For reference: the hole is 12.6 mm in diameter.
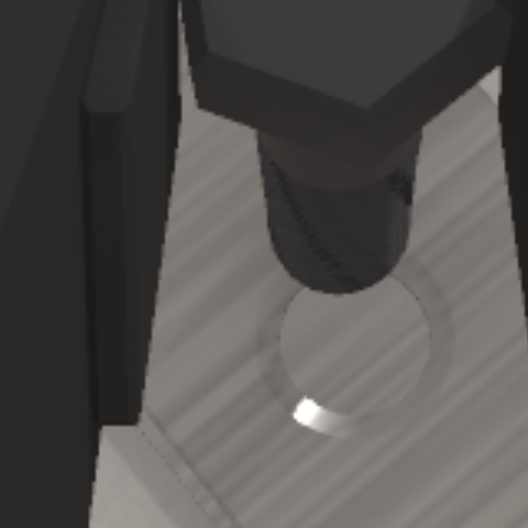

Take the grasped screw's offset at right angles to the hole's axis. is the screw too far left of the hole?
yes
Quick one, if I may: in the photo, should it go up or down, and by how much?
Down, 9 mm
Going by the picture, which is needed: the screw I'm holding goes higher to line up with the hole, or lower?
lower
